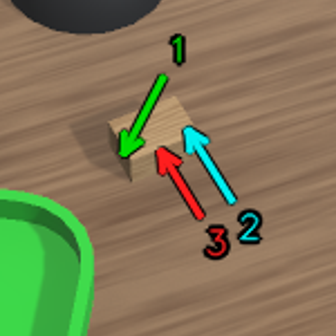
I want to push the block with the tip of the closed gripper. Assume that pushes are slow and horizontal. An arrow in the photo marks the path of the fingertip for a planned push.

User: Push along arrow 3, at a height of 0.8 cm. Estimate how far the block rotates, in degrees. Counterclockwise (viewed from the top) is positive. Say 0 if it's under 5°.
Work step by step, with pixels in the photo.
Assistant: The push goes from (200, 216) to (161, 151).
In the photo, it goes mostly up.
The center of mass is at (153, 139).
The push's line passes through the center of mass.
Pushing up, through the center of mass, slides it with almost no turn.
Answer: 0
